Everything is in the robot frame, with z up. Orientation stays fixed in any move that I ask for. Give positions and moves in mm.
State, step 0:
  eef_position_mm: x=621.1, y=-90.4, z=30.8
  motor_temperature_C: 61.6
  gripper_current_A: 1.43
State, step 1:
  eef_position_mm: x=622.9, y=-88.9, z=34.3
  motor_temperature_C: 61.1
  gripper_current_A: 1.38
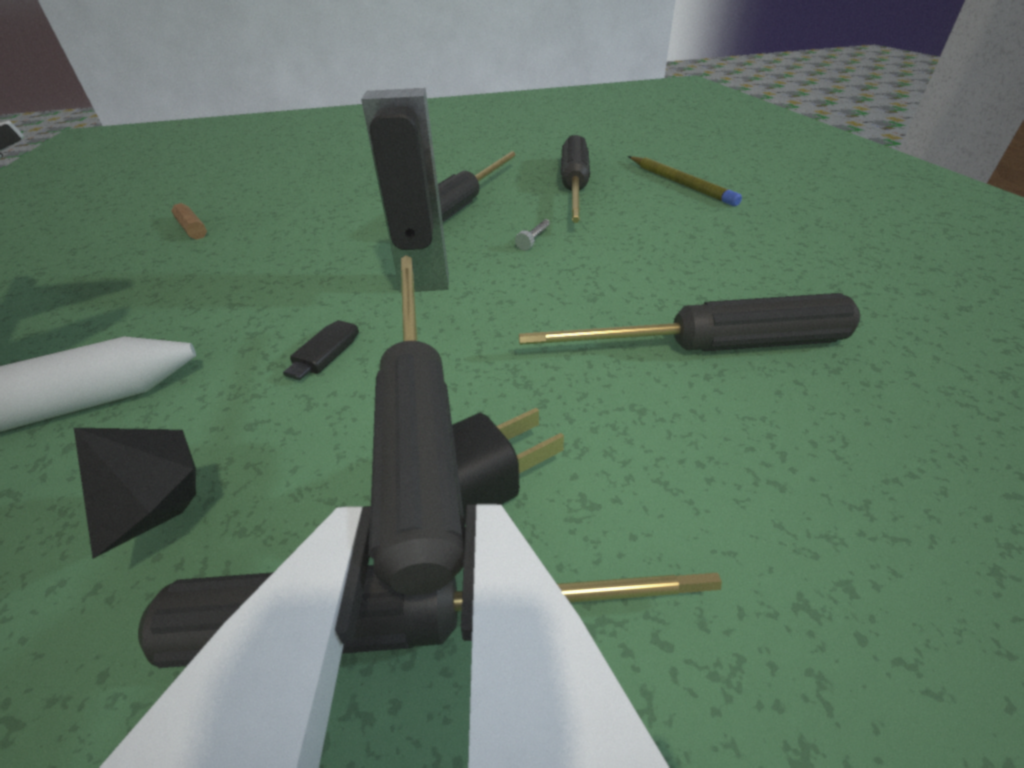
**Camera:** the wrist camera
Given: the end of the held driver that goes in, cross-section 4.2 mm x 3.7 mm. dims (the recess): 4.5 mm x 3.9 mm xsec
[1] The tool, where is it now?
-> x=622.9, y=-88.9, z=34.3
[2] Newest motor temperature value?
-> 61.1 C
